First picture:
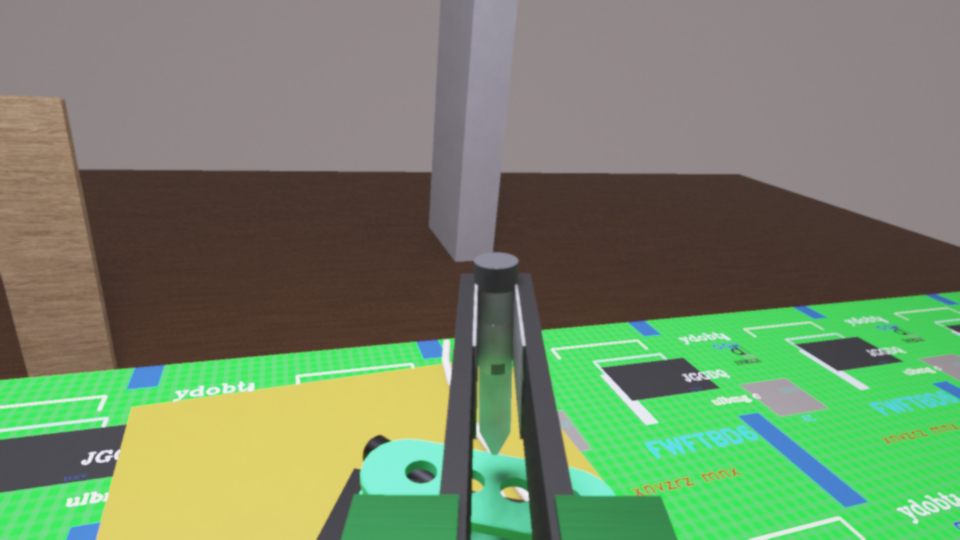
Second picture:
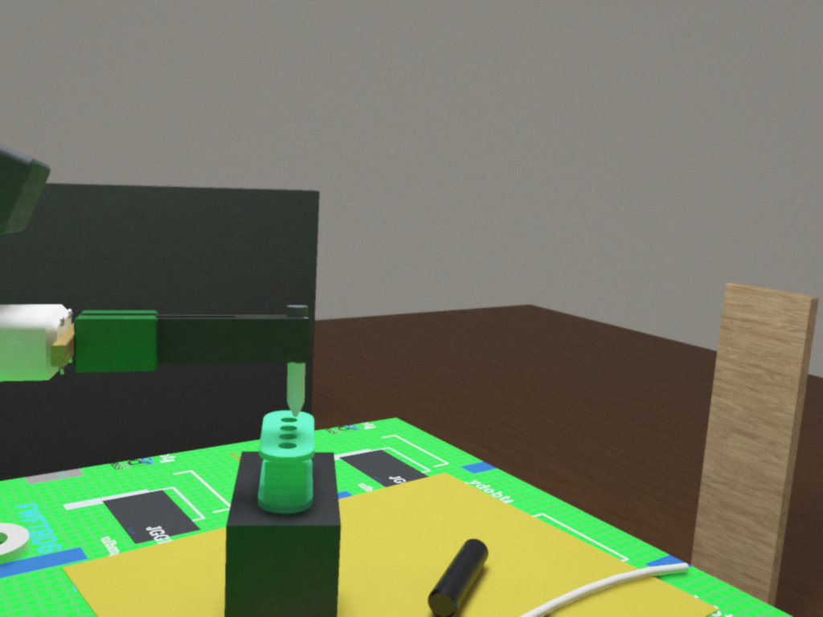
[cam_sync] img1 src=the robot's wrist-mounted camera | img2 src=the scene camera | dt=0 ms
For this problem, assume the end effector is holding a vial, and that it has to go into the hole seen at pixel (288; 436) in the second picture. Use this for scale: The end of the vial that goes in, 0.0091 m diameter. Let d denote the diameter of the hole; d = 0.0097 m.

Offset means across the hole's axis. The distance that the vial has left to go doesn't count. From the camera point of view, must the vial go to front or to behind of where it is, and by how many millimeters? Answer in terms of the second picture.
To front, 7.7 mm

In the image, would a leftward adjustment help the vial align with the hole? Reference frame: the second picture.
Yes

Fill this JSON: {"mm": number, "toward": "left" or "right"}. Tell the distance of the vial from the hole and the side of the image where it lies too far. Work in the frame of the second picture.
{"mm": 3.6, "toward": "right"}

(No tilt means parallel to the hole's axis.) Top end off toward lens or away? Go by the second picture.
away

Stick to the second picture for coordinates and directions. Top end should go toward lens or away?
toward

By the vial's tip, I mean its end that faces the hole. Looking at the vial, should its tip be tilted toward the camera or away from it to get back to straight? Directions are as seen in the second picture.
away
